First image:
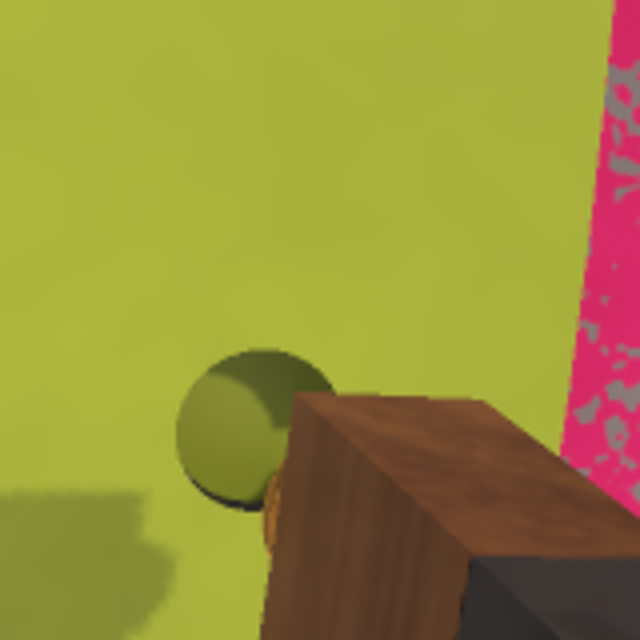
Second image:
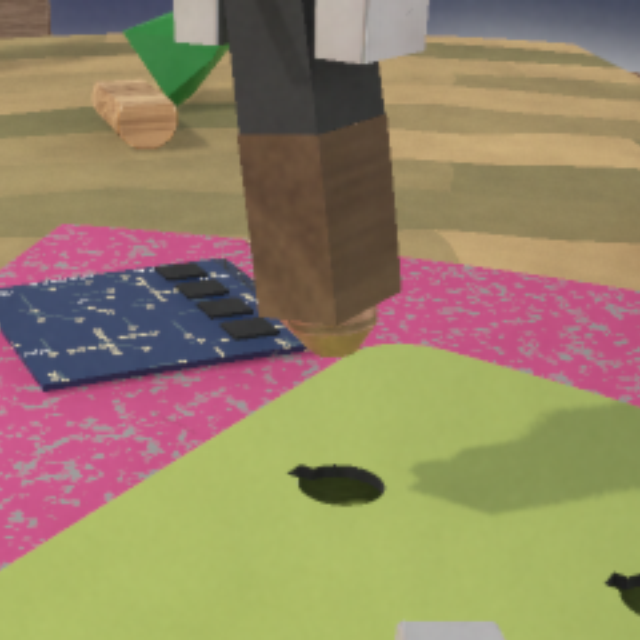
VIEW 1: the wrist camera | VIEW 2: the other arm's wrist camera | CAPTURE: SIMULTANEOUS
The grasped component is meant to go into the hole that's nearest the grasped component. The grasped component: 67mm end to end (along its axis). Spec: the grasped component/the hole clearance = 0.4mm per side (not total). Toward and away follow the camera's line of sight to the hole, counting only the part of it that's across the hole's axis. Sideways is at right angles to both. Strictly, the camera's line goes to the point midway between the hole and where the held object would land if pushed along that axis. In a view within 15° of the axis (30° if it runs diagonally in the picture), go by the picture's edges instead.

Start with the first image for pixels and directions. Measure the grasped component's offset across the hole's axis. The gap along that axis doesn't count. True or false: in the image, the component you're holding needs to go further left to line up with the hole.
True
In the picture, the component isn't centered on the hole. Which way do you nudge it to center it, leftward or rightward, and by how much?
Leftward, 2.5 mm
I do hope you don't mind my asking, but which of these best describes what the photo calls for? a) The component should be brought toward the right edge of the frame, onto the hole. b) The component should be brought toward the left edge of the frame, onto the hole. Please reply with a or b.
b
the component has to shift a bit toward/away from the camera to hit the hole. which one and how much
away, 4.1 mm
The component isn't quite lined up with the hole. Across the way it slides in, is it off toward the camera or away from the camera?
toward
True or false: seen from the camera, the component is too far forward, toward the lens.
True
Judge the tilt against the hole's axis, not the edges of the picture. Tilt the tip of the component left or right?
Right
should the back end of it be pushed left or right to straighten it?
left
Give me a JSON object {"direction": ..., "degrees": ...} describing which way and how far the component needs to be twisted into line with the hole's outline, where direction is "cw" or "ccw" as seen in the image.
{"direction": "ccw", "degrees": 2.7}
